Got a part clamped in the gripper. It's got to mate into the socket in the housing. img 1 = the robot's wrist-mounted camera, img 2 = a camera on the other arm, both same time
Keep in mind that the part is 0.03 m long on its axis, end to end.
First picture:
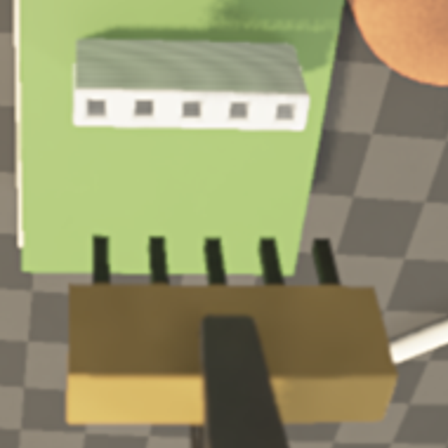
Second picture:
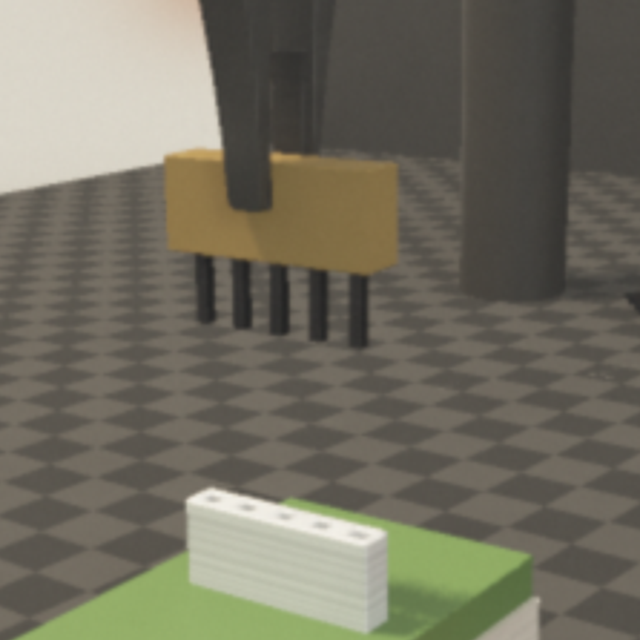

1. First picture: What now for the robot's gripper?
It's lined up and straight, so push it straight in.
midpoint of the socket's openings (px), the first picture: (192, 110)
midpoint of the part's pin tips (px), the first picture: (211, 242)
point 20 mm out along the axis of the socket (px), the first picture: (203, 185)
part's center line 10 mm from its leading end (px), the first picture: (218, 291)
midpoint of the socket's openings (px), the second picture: (283, 514)
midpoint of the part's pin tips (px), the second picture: (280, 334)
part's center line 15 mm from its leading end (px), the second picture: (278, 247)
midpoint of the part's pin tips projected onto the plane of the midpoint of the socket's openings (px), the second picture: (283, 514)
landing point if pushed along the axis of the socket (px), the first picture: (192, 111)
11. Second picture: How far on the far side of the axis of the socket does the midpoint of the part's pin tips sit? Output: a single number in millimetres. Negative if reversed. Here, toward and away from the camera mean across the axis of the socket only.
-0.2
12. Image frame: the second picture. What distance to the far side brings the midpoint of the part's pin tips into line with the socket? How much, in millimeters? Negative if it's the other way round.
0.2
